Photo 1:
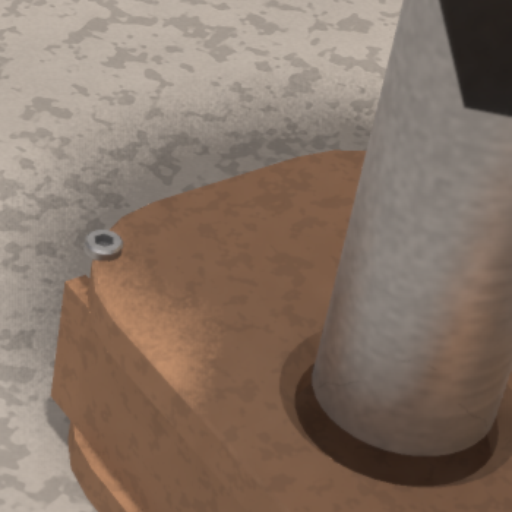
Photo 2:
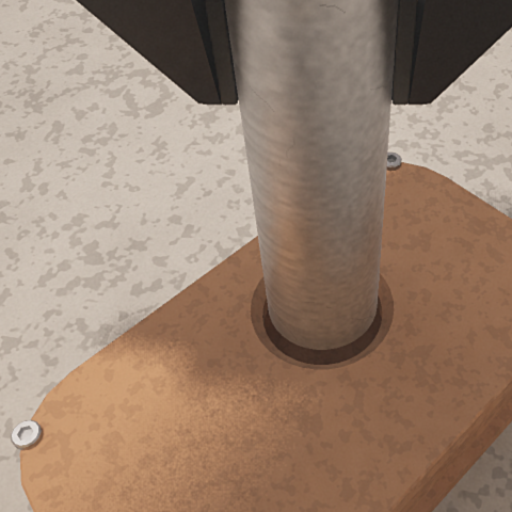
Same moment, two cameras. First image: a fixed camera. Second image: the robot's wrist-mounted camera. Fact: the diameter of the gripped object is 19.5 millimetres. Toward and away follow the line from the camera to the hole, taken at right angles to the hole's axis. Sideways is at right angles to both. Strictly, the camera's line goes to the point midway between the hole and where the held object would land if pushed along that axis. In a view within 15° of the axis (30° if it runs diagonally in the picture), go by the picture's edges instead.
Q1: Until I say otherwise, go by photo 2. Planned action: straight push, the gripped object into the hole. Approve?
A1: Yes. It's lined up and straight, so slide it straight in.
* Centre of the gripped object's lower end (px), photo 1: (403, 391)
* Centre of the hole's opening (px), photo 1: (399, 400)
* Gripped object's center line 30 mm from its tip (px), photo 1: (465, 173)
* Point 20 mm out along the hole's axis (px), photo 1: (439, 261)
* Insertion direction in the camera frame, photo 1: [0.00, 0.76, 0.65]
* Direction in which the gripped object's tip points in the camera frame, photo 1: [0.00, 0.77, 0.64]
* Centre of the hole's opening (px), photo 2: (322, 305)
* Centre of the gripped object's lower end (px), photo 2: (322, 302)
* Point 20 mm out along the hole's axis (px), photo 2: (319, 235)
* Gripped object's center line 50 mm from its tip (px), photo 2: (314, 74)
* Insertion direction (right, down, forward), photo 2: [0.00, 0.64, 0.77]
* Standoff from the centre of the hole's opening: 1.4 mm
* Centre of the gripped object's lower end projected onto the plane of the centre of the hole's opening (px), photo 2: (322, 306)
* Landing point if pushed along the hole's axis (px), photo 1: (400, 400)
